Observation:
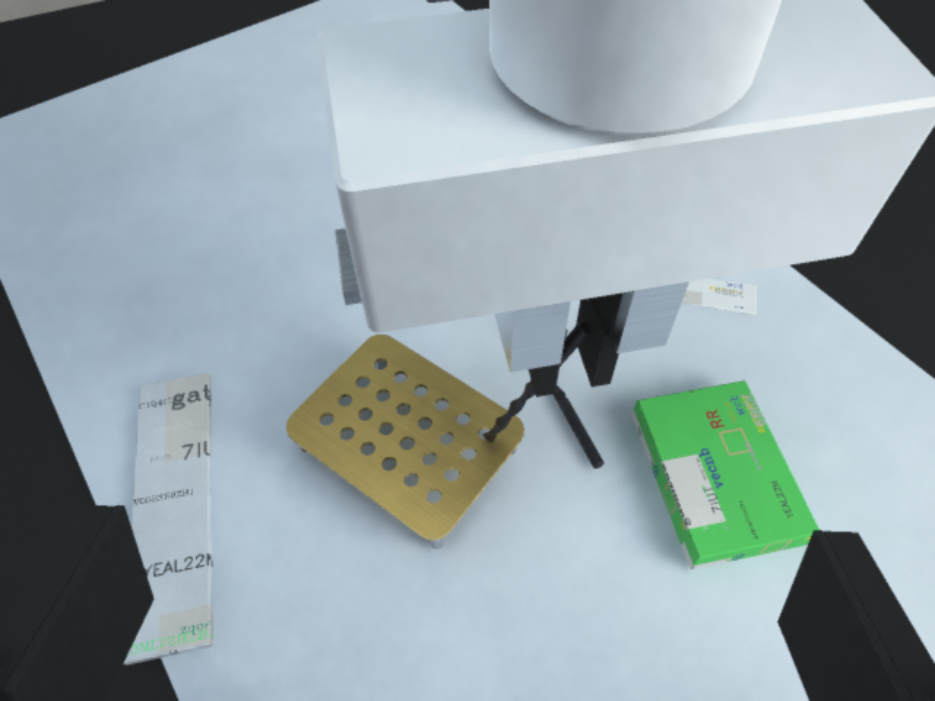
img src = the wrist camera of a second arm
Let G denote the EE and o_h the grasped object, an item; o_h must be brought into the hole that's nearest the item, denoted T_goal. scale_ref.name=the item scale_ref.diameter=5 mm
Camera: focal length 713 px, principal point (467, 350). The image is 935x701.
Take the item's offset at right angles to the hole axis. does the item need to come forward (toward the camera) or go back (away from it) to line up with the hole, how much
back, 3.0 mm
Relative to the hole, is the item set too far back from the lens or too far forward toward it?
Too far forward toward the lens, 3.0 mm.
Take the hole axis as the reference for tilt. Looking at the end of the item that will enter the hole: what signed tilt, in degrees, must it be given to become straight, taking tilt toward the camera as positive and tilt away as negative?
-4°
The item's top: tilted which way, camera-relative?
Away from the camera.
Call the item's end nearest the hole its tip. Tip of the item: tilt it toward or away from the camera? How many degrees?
Away, 4°
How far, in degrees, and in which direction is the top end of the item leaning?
24° to the right
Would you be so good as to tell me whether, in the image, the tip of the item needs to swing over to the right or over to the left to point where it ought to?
It needs to swing 24° over to the right.
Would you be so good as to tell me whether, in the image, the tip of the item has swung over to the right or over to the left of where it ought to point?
It has swung 24° over to the left.
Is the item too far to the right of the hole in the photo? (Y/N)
Y
